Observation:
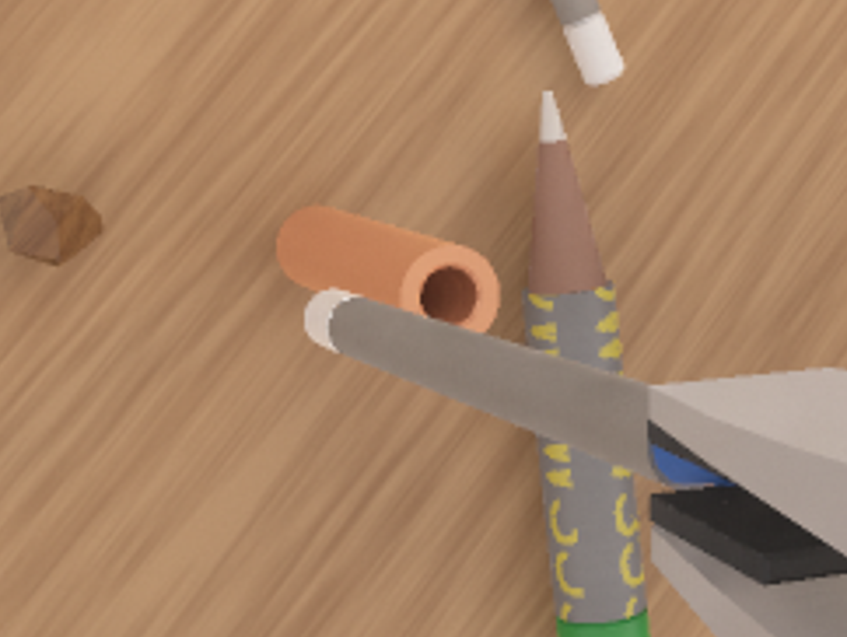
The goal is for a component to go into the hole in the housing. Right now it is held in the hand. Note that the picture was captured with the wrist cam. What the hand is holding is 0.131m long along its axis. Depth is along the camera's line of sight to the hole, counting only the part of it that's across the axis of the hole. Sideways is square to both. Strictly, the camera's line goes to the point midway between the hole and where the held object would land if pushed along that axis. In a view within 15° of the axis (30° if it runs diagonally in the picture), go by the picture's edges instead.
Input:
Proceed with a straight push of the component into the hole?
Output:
No. Tilt the component's rear end 2° down in the image, pivoting on its leading end. Shift the component 9.5 mm up in the image and 16.2 mm away from the camera. Then slide it straight in.
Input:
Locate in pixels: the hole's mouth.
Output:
(450, 297)
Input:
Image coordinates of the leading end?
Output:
(330, 317)
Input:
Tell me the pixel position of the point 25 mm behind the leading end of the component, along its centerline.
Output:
(384, 336)
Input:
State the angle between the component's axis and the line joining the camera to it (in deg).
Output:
18
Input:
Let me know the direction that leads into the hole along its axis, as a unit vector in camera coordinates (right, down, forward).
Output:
[-0.34, -0.02, 0.94]
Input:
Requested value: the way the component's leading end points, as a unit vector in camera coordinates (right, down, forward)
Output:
[-0.38, 0.01, 0.93]
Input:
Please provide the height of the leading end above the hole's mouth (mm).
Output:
2.7
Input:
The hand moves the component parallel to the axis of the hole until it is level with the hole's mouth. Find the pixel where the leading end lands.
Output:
(325, 315)
